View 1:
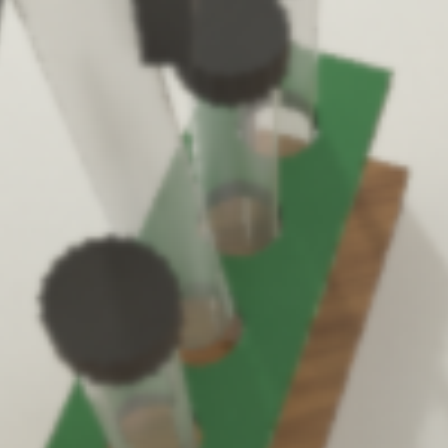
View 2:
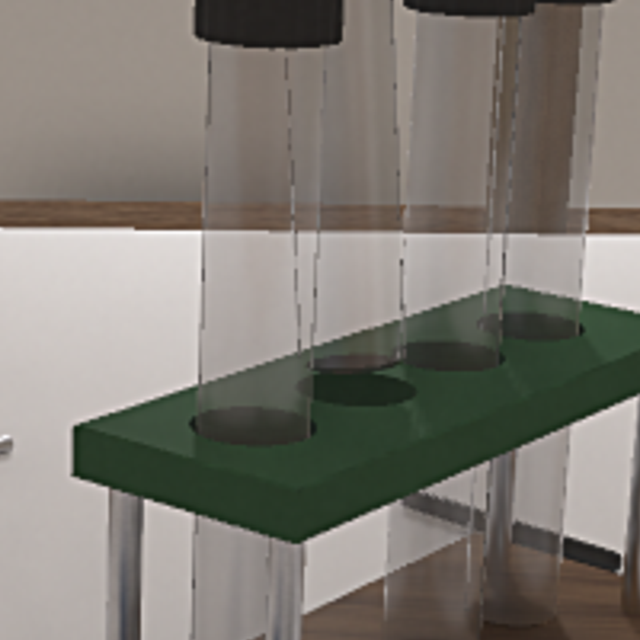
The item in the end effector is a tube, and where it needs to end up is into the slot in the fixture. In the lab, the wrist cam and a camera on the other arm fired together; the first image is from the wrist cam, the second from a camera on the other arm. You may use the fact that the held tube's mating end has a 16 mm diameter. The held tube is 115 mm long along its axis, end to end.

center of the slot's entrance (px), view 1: [198, 322]
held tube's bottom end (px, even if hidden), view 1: [192, 314]
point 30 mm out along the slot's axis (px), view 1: [187, 254]
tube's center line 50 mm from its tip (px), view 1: [139, 172]
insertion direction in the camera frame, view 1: [0.00, 0.61, 0.79]
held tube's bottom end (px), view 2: [352, 363]
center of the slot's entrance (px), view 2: [356, 388]
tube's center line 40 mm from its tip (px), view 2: [341, 94]
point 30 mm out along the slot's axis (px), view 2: [366, 191]
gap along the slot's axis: 3.8 mm
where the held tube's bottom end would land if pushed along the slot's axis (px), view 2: [351, 388]
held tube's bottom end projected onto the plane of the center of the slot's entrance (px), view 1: [194, 322]
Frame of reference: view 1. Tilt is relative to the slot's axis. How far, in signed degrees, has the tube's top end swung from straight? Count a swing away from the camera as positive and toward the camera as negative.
+4°
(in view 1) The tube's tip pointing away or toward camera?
toward
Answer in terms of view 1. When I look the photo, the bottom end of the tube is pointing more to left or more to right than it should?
right
